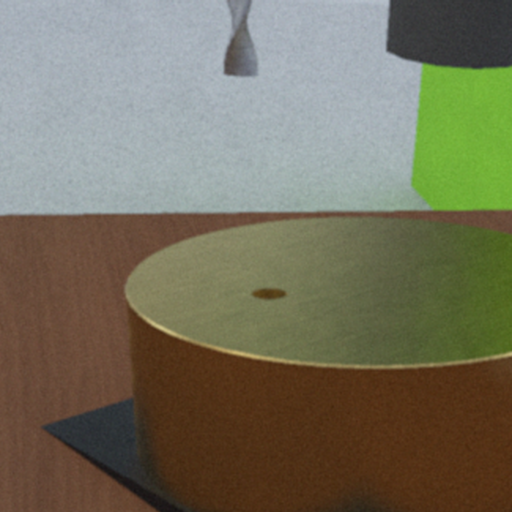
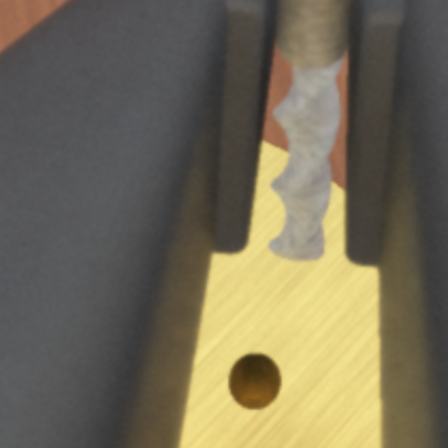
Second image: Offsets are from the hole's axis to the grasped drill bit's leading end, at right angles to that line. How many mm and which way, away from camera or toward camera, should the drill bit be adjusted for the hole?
1.8 mm toward the camera.

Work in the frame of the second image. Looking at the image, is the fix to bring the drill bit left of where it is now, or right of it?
The fix is to bring it left.
